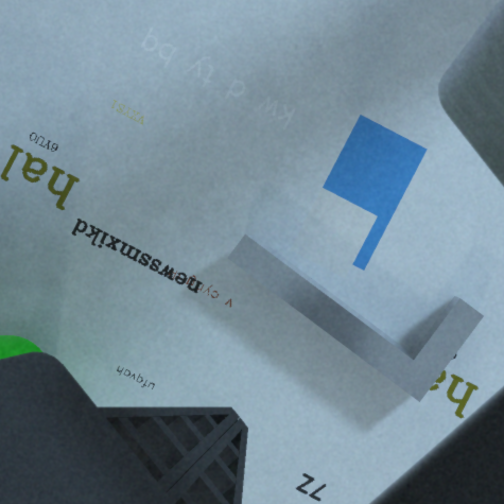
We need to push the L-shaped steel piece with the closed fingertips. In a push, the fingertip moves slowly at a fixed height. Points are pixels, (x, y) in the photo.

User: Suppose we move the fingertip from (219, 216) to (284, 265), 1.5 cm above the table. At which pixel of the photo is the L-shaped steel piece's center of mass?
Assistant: (361, 320)

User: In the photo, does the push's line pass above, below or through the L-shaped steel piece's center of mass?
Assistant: Through it

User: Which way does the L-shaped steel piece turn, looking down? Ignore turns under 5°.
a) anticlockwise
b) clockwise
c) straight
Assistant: c
